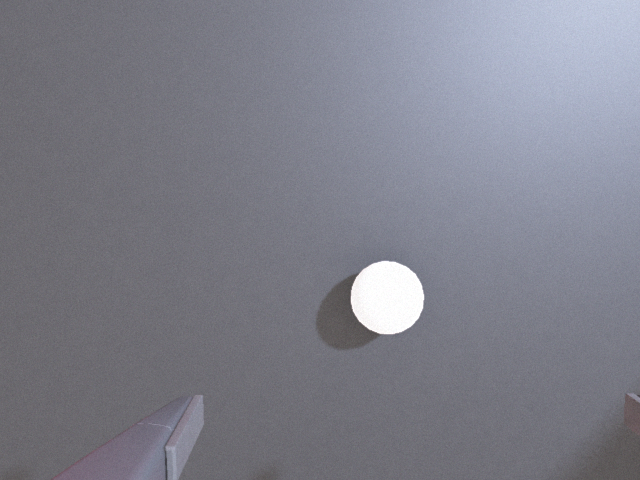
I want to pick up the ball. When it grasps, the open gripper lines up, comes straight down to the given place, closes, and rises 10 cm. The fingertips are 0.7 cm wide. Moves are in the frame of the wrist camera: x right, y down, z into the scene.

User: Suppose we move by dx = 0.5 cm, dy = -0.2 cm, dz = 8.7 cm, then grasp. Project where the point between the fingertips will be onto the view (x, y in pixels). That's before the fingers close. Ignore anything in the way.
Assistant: (386, 332)

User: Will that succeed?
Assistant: No
